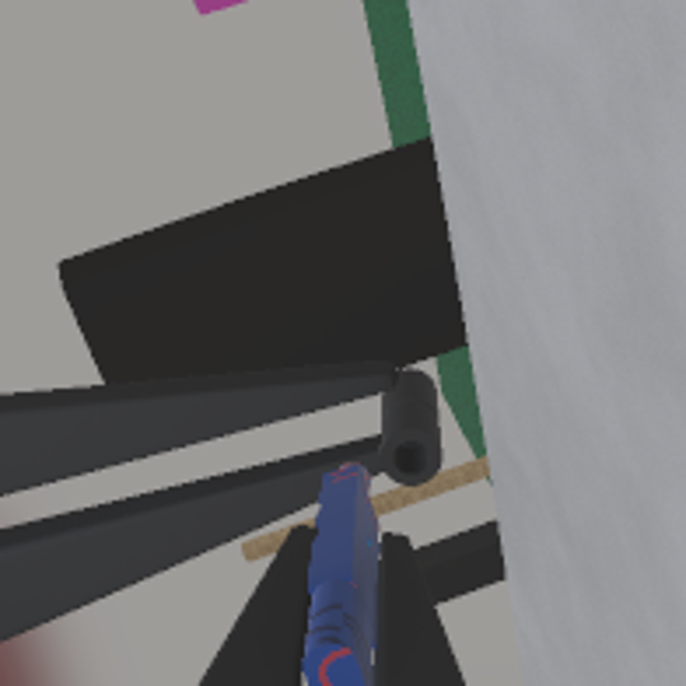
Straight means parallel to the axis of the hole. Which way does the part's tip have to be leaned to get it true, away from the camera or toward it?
Toward
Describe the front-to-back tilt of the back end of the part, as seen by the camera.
Leaning toward the camera
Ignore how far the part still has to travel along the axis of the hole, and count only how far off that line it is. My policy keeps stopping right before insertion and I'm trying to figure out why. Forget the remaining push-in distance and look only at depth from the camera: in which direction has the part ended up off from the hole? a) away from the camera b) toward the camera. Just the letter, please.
a
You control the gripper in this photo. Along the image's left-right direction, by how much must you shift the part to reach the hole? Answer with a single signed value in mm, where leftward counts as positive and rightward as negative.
-6.9 mm
